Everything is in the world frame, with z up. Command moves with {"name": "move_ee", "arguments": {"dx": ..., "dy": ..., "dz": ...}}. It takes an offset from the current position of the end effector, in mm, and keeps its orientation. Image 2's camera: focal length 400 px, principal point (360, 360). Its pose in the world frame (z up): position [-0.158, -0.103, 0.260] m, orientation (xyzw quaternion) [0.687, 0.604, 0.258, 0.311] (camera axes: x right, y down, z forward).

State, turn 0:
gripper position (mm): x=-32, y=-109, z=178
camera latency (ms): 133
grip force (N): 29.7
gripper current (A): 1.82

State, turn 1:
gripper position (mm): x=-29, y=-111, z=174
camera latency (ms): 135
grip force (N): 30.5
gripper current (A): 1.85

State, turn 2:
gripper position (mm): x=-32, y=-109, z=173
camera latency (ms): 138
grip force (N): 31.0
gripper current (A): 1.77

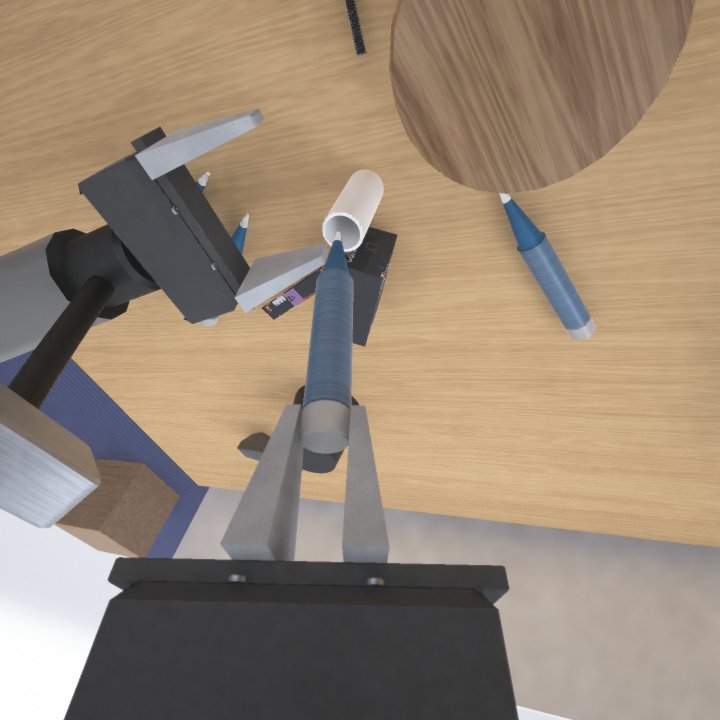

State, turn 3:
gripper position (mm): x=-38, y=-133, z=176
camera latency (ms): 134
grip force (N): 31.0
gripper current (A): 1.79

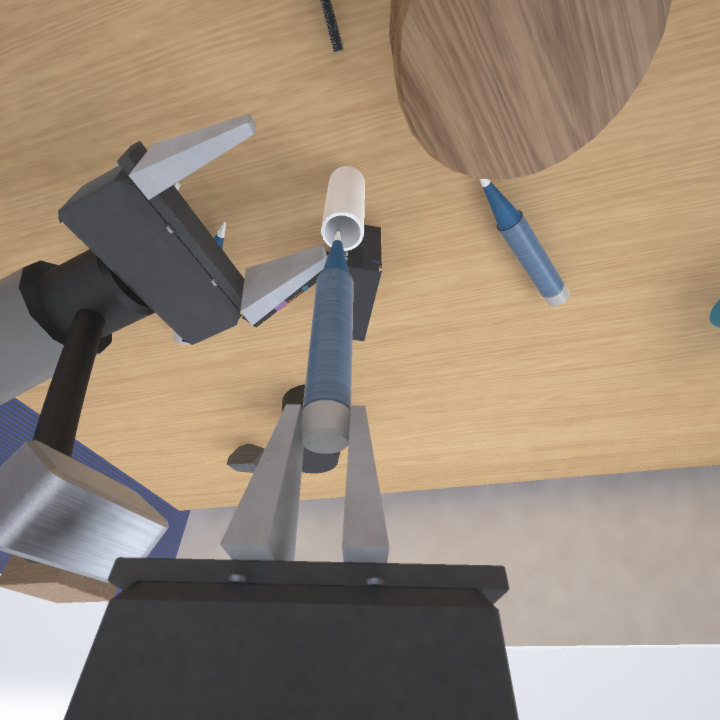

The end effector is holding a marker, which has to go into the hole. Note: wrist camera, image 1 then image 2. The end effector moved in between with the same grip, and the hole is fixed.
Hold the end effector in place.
{"name": "move_ee", "arguments": {"dx": 0, "dy": 0, "dz": 0}}
